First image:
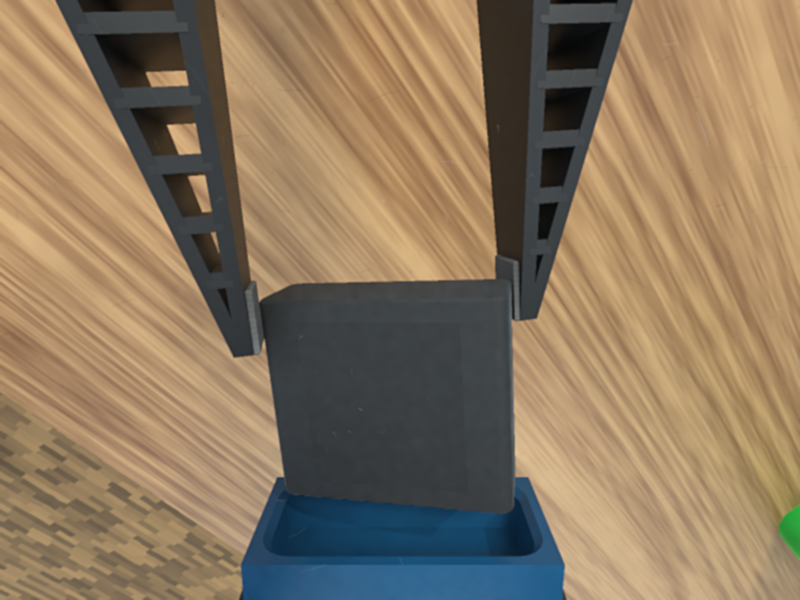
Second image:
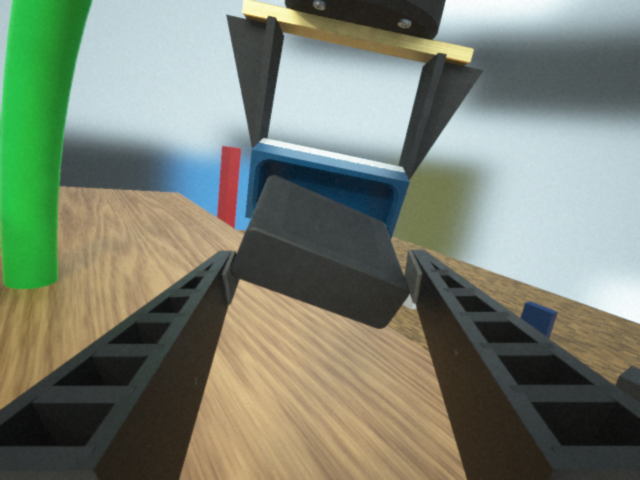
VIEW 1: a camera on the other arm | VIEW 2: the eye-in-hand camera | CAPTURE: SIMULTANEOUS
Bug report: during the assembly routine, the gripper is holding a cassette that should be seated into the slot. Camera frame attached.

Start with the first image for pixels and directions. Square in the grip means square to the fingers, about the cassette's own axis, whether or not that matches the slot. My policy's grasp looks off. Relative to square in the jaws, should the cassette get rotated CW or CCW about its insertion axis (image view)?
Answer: CCW
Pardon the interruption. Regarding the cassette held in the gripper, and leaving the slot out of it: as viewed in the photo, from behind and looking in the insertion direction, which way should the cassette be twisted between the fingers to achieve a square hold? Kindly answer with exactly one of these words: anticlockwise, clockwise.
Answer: anticlockwise
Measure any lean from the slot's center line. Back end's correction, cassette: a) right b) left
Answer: a
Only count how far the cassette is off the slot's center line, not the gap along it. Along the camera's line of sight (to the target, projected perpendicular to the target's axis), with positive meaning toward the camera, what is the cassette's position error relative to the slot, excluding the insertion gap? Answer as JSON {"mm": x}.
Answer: {"mm": -6.0}
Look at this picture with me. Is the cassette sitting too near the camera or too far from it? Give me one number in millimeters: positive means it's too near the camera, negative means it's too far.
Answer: -6.0 mm
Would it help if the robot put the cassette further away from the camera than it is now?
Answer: No
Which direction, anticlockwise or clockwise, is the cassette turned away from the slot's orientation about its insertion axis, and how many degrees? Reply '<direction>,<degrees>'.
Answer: clockwise,14
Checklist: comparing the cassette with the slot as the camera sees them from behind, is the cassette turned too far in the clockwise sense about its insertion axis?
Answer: Yes
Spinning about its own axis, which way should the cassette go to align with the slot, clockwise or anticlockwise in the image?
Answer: It should go anticlockwise.
